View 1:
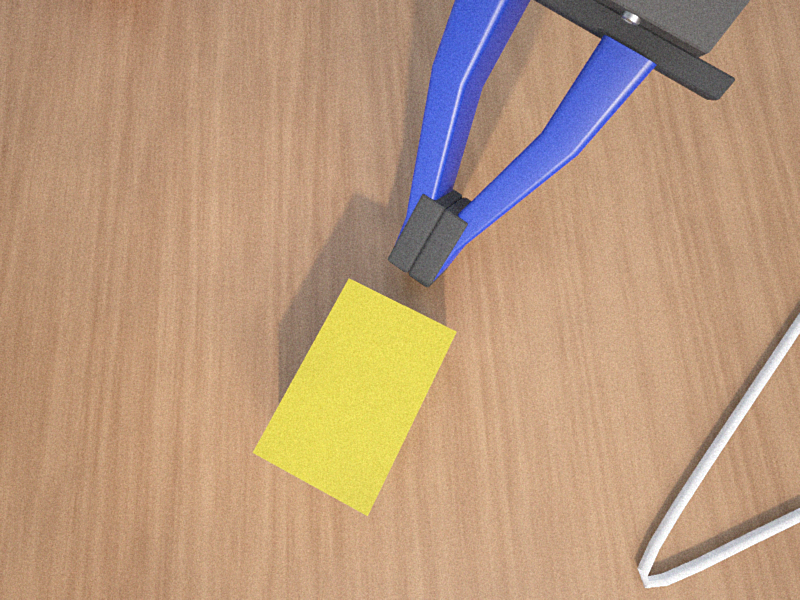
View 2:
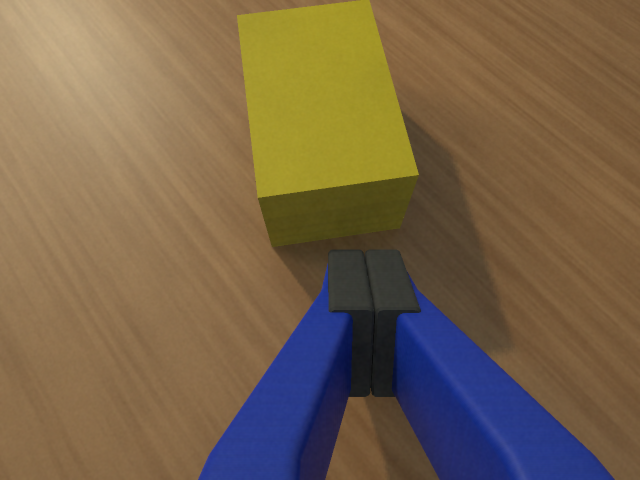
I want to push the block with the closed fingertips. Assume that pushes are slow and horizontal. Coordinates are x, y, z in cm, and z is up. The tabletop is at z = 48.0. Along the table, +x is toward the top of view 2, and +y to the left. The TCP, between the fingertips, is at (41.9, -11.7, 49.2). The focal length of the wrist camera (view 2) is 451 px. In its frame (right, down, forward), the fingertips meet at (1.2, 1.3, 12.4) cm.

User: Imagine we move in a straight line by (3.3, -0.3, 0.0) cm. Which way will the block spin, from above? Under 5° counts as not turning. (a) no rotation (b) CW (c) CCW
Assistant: c
